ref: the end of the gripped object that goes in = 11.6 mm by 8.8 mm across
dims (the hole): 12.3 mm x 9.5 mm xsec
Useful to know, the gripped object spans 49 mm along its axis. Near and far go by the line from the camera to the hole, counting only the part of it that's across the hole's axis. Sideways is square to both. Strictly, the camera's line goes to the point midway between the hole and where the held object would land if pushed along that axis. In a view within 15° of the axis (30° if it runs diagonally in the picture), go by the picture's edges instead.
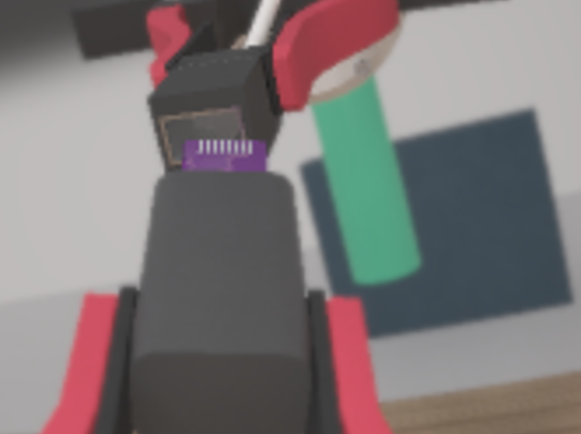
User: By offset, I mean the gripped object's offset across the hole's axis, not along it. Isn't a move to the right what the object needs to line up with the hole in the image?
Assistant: No
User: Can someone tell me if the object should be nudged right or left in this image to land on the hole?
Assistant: It should be nudged left.
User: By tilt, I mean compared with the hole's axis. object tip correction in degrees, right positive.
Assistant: 12
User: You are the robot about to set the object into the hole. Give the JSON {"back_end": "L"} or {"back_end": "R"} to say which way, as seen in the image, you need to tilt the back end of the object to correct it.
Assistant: {"back_end": "L"}
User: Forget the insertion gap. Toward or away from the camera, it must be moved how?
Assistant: Away from the camera
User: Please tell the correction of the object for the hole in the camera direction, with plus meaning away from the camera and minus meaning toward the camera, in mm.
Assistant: +4.8 mm
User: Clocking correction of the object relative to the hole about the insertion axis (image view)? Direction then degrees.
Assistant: CCW 14 deg
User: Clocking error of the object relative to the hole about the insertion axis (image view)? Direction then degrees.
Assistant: CW 14 deg
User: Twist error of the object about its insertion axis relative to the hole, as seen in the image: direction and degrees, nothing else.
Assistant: clockwise 14°
